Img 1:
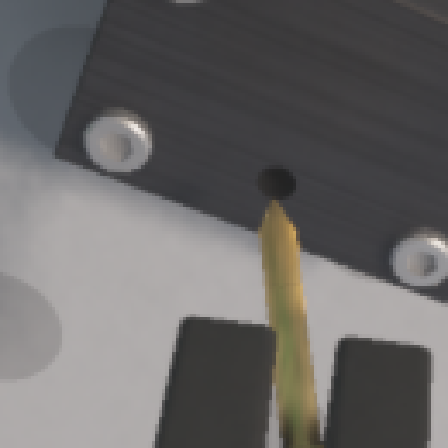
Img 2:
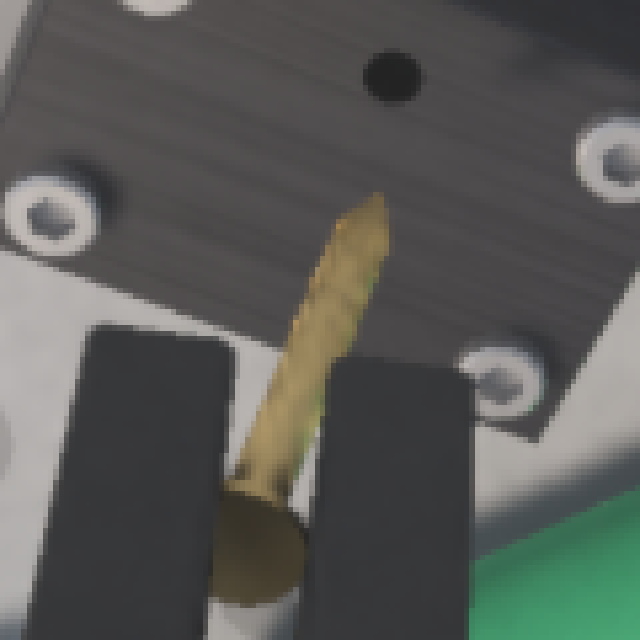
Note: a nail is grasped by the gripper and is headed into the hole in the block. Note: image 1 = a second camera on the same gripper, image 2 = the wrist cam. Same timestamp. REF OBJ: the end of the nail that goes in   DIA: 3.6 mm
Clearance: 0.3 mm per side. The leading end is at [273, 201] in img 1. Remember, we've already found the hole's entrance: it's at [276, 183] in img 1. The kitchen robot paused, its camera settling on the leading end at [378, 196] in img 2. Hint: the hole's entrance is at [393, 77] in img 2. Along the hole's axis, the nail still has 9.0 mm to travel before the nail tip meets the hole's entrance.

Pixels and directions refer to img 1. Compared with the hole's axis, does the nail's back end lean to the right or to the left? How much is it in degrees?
right, 9 degrees

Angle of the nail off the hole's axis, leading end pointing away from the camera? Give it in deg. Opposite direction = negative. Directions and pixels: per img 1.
-2

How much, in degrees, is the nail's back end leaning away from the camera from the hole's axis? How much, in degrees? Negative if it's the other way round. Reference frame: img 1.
2

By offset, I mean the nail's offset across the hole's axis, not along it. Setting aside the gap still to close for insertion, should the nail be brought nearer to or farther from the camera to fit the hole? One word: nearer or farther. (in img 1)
farther

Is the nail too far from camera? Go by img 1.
No
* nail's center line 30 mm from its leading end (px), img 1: [297, 406]
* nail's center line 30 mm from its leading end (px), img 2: [275, 449]
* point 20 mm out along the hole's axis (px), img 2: [380, 244]
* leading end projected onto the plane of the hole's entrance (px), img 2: [384, 124]
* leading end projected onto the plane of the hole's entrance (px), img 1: [281, 153]
